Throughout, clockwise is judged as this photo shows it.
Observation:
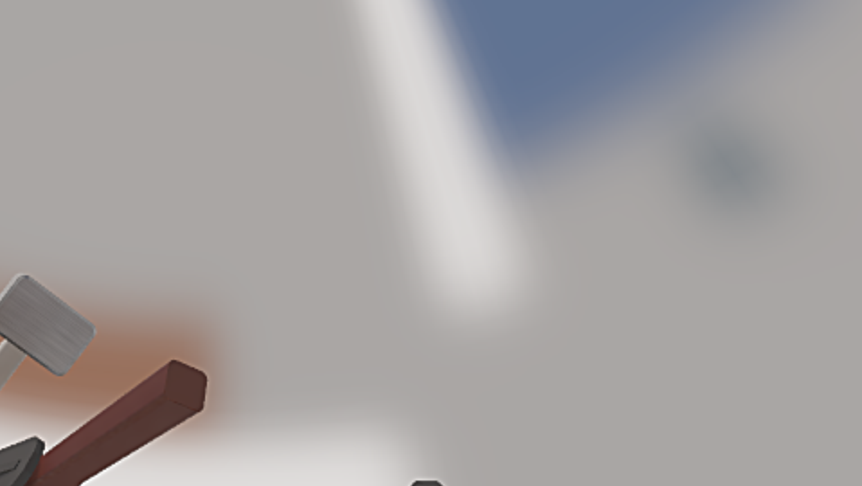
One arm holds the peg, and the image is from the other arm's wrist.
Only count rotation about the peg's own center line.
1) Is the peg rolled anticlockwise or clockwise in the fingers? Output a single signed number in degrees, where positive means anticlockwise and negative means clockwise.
14
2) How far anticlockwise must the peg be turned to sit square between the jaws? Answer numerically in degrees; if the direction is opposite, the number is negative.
-14
